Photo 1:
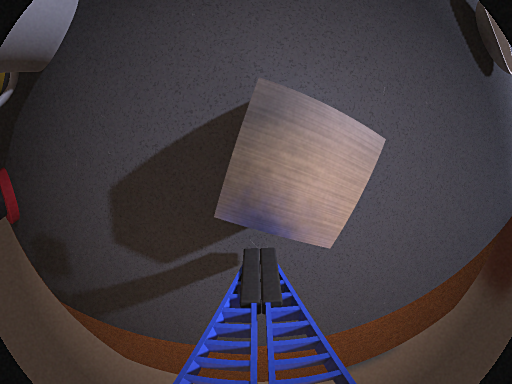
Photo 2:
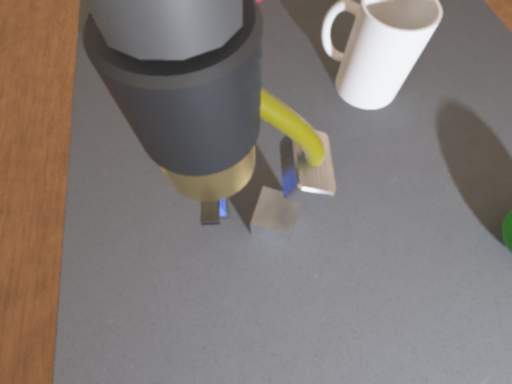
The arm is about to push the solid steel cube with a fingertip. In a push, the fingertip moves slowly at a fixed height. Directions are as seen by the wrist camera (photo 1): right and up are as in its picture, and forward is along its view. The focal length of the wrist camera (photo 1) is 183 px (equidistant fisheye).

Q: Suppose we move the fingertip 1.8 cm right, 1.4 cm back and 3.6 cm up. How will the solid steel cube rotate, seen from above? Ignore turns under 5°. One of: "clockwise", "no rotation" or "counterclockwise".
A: counterclockwise
